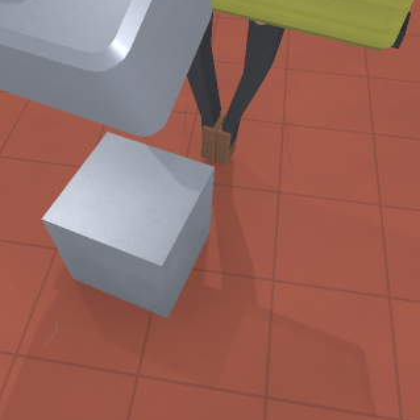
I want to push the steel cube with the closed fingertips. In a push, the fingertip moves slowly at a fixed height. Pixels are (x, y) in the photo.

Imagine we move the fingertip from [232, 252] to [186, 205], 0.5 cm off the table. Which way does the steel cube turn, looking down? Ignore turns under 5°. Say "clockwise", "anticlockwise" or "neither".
anticlockwise
